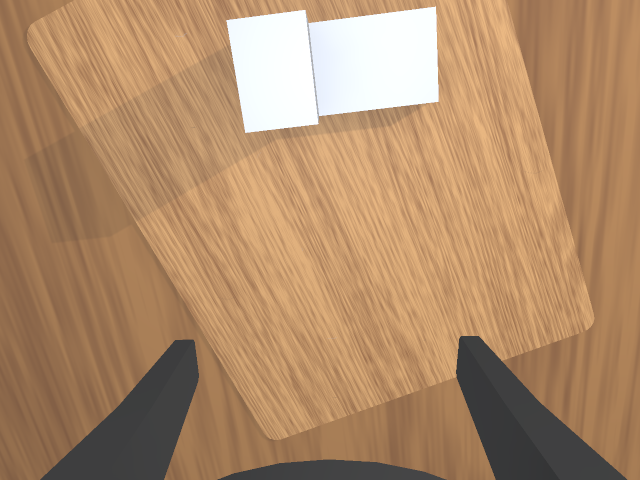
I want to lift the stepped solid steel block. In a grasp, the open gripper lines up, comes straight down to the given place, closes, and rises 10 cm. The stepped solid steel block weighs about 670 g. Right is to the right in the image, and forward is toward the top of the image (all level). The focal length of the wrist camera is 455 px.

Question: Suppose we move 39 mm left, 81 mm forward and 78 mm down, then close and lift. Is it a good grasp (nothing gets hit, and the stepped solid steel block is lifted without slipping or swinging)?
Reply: Yes

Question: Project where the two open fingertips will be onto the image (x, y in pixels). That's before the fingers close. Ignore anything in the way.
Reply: (133, 79) and (328, 76)

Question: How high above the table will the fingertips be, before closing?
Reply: 35 mm
